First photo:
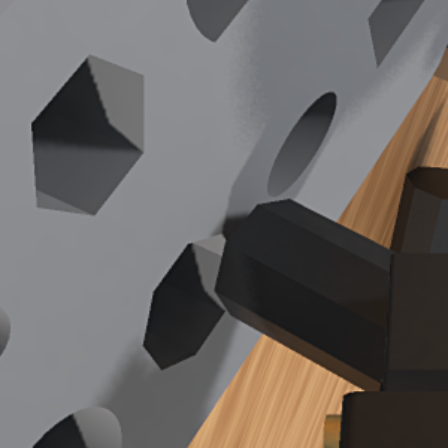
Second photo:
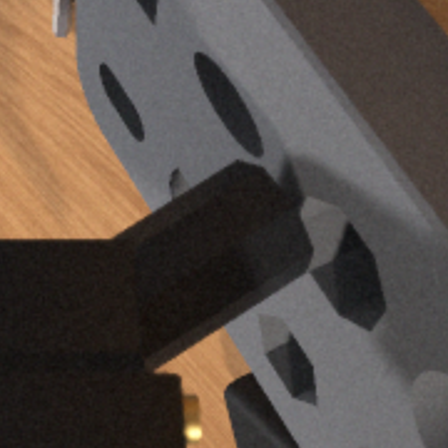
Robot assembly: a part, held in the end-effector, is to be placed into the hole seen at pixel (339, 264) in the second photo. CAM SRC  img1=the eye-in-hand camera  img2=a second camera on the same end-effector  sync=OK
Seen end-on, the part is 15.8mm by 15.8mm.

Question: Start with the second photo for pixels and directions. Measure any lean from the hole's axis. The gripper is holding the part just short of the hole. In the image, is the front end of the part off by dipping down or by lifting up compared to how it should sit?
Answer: up
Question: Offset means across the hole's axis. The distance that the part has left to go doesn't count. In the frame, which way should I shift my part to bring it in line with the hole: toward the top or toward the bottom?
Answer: bottom
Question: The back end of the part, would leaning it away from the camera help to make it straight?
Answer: No
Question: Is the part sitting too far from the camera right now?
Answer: Yes
